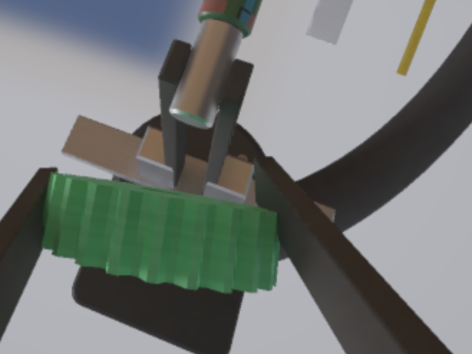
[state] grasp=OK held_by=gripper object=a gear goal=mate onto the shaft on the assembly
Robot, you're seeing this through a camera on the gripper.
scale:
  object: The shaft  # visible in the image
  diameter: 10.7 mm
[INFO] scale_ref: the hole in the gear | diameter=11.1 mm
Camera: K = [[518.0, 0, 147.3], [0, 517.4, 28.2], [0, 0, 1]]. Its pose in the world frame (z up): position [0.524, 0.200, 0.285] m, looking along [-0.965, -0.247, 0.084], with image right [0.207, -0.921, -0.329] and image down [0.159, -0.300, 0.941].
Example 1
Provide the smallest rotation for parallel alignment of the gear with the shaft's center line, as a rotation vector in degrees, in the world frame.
[-11, 0, 5]
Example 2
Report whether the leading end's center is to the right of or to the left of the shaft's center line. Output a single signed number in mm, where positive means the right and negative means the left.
0.1
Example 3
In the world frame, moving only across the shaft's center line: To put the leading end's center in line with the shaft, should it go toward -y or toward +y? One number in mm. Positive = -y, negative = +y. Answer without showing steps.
1.4
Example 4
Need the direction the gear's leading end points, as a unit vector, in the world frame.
[-0.37, 0.07, -0.93]
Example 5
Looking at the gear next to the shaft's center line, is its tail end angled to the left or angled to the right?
right
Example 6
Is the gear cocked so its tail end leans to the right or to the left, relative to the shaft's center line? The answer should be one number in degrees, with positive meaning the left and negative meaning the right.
-11.5
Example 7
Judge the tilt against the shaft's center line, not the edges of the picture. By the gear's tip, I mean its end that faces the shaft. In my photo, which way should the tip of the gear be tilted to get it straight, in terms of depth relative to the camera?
Away from the camera
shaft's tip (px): (189, 121)
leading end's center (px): (164, 192)
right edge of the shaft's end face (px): (208, 128)
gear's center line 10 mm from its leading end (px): (157, 241)
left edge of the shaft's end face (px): (171, 114)
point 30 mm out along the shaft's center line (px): (143, 251)
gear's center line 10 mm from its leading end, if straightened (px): (148, 238)
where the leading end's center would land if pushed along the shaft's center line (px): (191, 118)
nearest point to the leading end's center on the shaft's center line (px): (164, 192)
